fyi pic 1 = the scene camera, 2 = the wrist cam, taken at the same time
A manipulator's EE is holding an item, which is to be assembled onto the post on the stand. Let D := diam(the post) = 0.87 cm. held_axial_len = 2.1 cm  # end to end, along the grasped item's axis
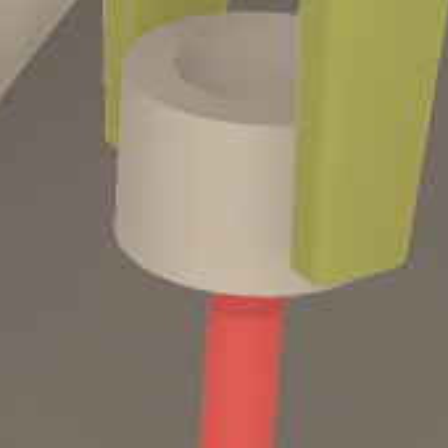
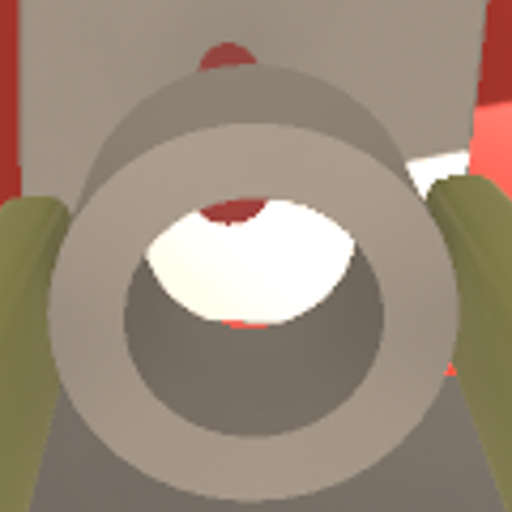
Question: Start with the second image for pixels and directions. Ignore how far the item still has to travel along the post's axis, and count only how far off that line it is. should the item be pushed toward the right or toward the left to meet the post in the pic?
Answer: toward the left

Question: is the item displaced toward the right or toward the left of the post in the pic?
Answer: toward the right

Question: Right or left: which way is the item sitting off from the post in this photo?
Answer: right

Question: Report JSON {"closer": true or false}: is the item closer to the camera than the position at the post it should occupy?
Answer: {"closer": false}
